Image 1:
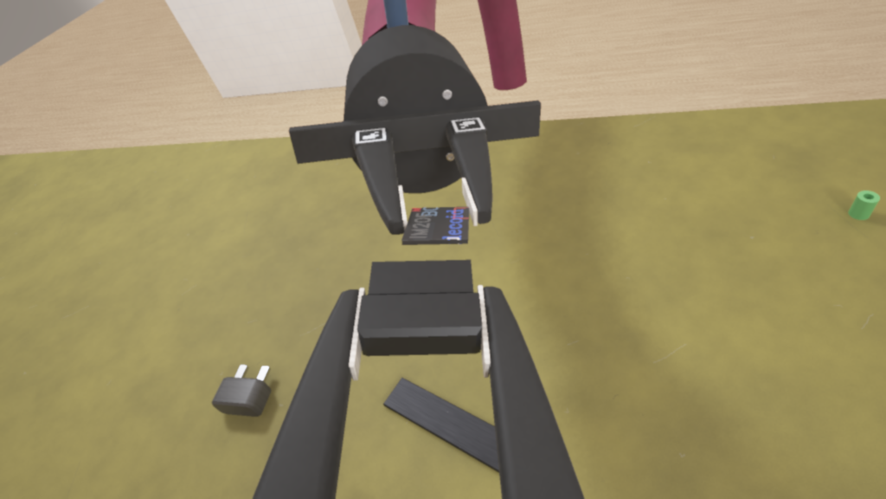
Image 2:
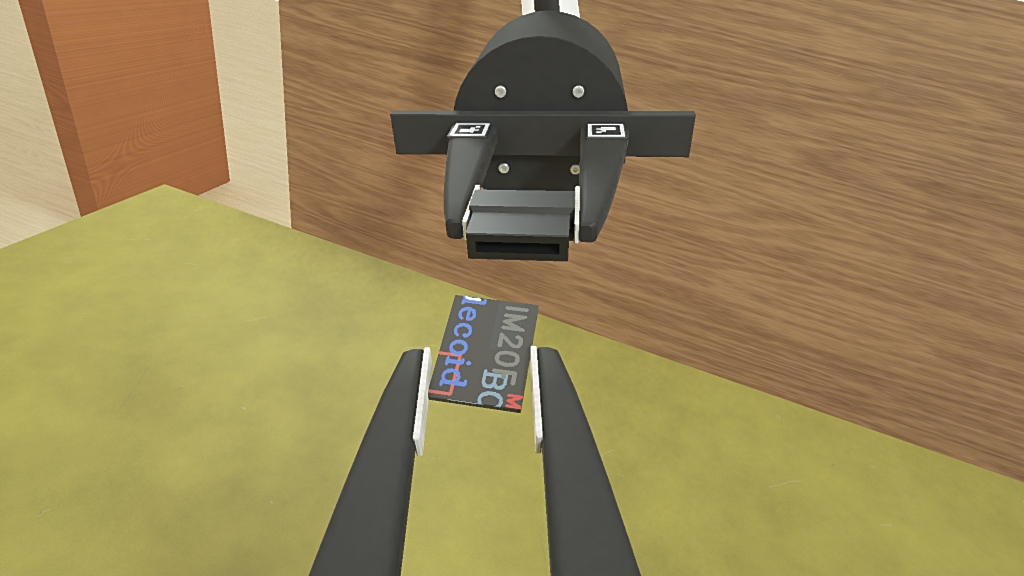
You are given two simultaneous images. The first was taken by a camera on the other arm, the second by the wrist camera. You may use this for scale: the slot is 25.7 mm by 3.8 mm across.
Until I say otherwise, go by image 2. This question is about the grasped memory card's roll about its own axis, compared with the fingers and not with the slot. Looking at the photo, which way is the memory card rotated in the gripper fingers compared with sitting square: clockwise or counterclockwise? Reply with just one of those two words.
counterclockwise
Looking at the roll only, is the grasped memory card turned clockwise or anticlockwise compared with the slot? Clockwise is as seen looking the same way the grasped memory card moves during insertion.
clockwise
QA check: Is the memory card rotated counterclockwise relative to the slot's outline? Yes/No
No
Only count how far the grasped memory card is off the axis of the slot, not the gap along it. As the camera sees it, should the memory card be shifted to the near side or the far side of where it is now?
the near side
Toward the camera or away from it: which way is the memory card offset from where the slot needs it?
Away
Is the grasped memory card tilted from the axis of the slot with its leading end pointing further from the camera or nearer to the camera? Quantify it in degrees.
nearer, 18°
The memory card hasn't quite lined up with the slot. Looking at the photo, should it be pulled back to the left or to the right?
It should be pulled back to the right.
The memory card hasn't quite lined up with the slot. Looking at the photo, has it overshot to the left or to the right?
It has overshot to the left.
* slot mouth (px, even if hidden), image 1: [422, 269]
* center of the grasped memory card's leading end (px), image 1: [434, 242]
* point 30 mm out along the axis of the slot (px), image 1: [423, 210]
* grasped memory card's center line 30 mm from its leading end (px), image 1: [440, 211]
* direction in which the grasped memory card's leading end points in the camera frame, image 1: [-0.06, 0.44, -0.89]
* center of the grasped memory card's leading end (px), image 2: [496, 301]
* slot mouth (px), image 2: [517, 247]
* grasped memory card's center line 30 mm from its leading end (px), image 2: [474, 397]
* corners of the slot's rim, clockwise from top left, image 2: [475, 241], [559, 243], [559, 254], [475, 252]
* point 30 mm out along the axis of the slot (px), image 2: [505, 307]
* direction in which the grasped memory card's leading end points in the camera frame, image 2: [0.17, -0.79, 0.59]
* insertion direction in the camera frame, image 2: [0.11, -0.58, 0.81]
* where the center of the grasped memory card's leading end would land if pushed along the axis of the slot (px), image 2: [504, 264]
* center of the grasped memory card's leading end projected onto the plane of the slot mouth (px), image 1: [435, 282]
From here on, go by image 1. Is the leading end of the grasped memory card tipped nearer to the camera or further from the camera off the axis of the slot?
nearer
